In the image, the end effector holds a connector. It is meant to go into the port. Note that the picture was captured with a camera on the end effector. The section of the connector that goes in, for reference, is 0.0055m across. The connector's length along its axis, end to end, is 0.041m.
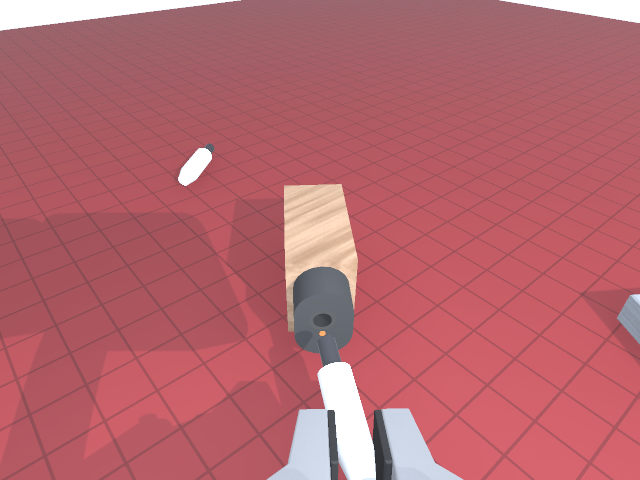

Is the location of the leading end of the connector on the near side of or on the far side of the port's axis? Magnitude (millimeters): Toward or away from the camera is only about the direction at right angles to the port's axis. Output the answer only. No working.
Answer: 1.6 mm to the near side
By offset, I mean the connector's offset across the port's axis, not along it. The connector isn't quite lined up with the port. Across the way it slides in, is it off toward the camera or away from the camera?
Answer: toward
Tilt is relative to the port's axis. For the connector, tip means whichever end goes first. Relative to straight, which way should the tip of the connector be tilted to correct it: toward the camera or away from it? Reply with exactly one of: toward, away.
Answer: away
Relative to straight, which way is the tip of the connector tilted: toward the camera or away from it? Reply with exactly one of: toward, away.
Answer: toward
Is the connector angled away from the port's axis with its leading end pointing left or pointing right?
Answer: left
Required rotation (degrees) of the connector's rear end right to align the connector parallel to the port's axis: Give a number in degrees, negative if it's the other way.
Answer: -8
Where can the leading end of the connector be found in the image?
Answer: [325, 338]
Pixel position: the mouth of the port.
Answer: [322, 320]
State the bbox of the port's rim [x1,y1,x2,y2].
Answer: [312, 313, 332, 326]
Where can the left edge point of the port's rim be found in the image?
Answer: [312, 321]
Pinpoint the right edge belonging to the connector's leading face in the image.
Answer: [331, 337]
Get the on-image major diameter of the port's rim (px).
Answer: 19
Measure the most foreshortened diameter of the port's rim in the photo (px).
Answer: 13
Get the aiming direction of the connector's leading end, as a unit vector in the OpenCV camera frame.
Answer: [-0.21, -0.69, 0.69]
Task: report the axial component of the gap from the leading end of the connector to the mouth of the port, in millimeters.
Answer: 9.0
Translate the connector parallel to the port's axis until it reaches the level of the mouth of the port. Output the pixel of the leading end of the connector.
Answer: [323, 316]
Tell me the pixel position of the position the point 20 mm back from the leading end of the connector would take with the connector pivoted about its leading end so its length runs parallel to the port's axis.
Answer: [331, 397]
